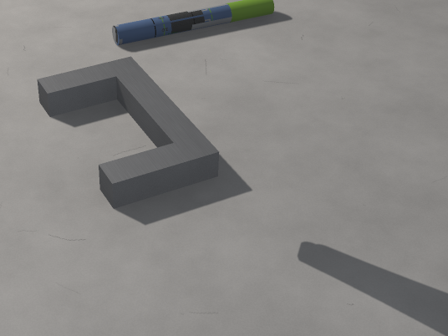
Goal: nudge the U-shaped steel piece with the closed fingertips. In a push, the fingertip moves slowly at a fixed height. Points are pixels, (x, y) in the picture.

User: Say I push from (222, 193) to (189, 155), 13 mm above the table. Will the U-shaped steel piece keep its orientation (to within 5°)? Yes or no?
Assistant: Yes
